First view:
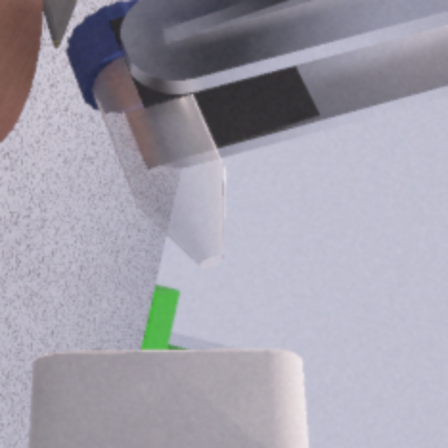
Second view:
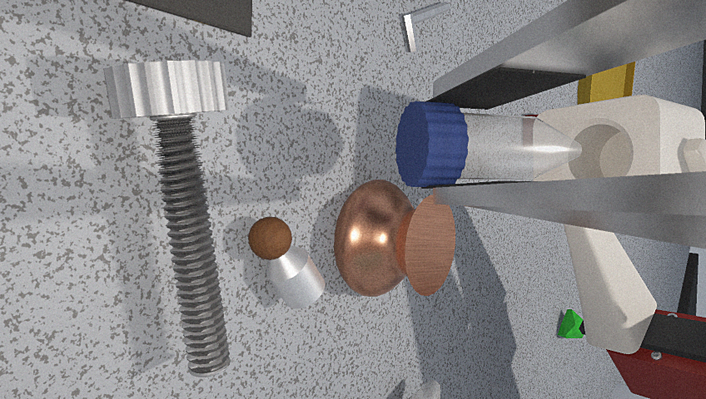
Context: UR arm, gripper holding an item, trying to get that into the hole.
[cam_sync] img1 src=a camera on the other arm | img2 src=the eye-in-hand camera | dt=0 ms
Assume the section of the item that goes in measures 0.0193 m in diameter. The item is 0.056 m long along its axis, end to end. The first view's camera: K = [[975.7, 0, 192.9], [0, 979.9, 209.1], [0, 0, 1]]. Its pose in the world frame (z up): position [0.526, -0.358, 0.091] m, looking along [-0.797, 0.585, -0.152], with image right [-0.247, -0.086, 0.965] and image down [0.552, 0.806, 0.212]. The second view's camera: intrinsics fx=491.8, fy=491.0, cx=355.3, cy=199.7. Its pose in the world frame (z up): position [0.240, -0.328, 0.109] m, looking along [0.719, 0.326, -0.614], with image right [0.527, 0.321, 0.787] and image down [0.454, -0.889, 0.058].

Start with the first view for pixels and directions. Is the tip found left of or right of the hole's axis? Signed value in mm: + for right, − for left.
7

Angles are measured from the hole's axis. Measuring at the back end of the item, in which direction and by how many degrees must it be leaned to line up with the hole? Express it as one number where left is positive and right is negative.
-19°

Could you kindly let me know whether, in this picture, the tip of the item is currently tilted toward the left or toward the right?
The tip is tilted toward the right.
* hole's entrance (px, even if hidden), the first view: (179, 379)
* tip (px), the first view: (211, 261)
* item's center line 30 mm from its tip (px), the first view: (159, 135)
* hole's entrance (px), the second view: (594, 155)
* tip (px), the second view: (576, 150)
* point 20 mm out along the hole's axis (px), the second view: (562, 152)
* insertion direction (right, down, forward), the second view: [0.81, 0.00, 0.59]
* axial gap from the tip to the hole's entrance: 23 mm
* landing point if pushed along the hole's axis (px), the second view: (613, 154)
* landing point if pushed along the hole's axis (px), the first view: (215, 378)
